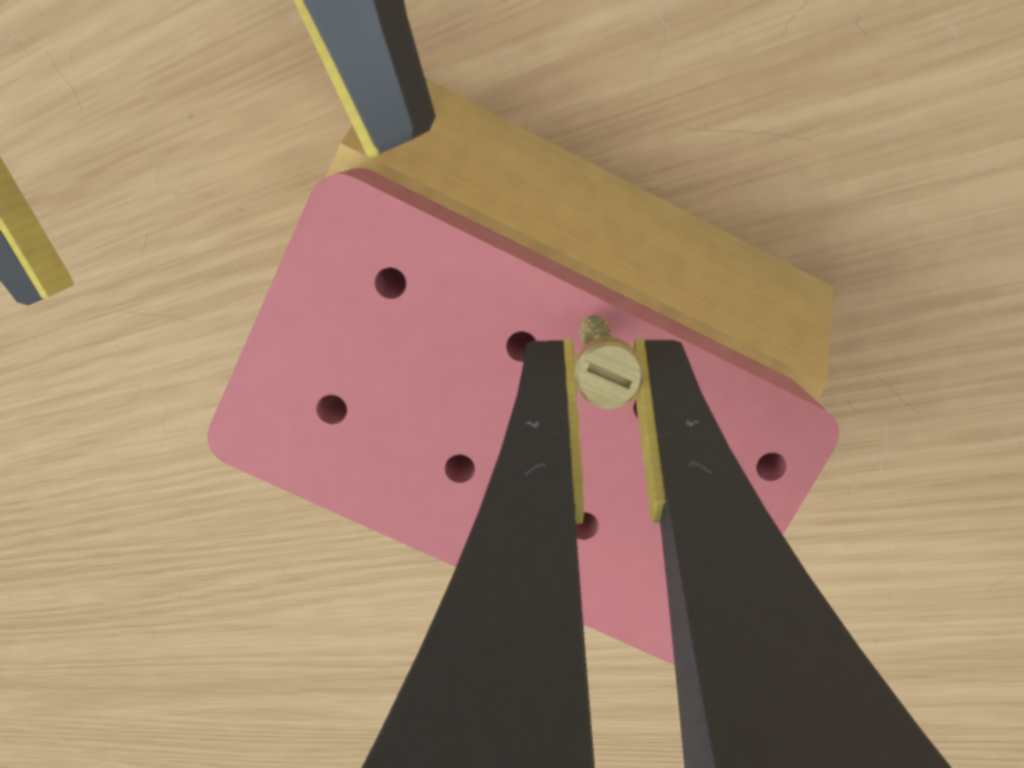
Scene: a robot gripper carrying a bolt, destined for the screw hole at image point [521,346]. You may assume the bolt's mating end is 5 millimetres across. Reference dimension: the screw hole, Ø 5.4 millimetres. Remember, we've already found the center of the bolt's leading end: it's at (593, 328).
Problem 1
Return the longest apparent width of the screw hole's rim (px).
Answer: 32
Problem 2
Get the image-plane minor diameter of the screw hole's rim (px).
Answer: 31
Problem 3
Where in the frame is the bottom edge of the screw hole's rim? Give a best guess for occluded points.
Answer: (521, 361)
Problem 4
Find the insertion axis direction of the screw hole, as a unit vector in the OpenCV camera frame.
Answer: [0.00, -0.26, 0.97]
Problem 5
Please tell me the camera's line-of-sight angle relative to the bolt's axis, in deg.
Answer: 12
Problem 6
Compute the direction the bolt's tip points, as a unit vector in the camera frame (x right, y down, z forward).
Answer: [0.01, -0.25, 0.97]
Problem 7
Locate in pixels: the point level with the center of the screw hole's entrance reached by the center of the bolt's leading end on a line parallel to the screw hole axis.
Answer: (593, 328)
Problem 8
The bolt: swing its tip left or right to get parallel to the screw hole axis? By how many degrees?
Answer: 1° left
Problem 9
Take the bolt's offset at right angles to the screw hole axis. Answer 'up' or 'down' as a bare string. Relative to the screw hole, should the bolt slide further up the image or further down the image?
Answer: down
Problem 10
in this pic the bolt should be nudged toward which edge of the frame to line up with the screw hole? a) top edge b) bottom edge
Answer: b
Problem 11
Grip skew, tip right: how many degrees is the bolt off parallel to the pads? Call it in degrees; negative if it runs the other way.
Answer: 1
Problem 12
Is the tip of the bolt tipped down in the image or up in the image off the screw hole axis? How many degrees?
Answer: 0°
